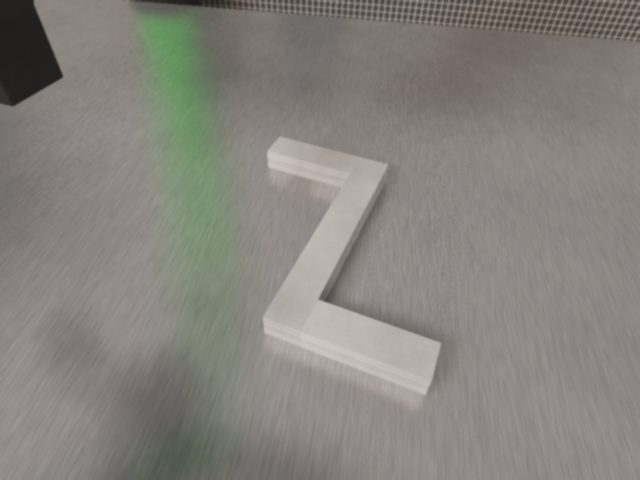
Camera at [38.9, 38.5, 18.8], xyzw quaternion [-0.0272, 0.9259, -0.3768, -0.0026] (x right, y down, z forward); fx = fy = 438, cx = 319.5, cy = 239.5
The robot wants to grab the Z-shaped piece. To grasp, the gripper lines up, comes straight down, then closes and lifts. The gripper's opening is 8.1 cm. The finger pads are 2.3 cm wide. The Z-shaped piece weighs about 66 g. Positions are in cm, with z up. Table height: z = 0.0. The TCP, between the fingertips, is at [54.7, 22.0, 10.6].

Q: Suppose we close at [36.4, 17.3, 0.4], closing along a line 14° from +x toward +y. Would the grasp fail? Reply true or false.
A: false
